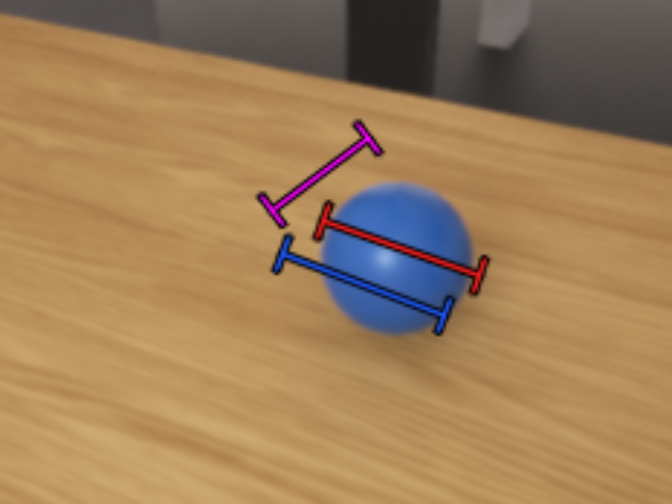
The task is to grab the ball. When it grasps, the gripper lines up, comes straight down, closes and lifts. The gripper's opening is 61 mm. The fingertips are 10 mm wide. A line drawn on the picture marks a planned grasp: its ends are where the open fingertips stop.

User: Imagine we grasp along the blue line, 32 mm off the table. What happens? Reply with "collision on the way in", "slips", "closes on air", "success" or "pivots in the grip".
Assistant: slips
